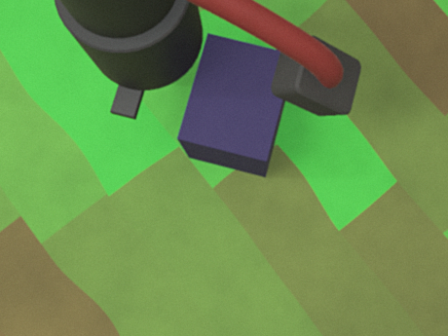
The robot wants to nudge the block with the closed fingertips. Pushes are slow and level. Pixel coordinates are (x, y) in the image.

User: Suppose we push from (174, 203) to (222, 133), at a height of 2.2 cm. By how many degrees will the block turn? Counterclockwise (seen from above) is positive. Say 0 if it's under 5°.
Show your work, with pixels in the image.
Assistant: In the image, it goes mostly up.
The center of mass is at (238, 109).
The push's line passes through the center of mass.
Pushing up, through the center of mass, slides it with almost no turn.
Answer: 0
